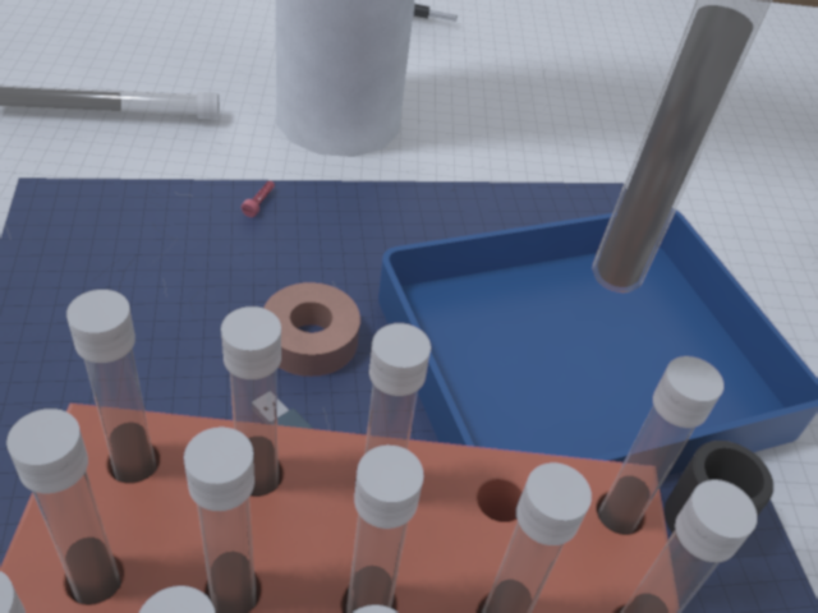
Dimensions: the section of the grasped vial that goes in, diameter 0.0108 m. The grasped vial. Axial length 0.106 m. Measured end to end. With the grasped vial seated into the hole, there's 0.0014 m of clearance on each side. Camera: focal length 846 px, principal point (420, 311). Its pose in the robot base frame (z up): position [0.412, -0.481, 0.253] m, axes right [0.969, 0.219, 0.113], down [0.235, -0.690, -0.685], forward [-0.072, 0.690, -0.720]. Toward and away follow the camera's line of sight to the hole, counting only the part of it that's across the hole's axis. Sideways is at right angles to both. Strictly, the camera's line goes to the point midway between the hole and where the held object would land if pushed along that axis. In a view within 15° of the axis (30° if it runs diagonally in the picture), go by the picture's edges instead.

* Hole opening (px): (501, 499)
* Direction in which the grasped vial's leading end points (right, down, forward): [-0.12, 0.66, 0.75]
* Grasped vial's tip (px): (616, 275)
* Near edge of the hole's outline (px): (493, 519)
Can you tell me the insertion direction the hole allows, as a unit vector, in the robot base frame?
[0.00, 0.00, -1.00]
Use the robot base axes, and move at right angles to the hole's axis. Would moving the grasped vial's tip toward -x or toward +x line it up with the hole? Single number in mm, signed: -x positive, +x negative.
+8
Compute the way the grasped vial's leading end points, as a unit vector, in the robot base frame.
[-0.01, 0.04, -1.00]
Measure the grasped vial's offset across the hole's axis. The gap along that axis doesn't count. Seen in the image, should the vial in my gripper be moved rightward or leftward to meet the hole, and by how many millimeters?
Leftward, 7 mm
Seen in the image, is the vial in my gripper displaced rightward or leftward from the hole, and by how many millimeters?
Rightward, 7 mm
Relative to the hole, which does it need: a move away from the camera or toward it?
toward
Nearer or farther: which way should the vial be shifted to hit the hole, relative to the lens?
Nearer
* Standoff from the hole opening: 82 mm
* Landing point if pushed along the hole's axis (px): (534, 485)
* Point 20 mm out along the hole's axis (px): (515, 458)
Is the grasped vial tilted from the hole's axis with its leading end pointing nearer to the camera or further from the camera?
Further
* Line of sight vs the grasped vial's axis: 48°
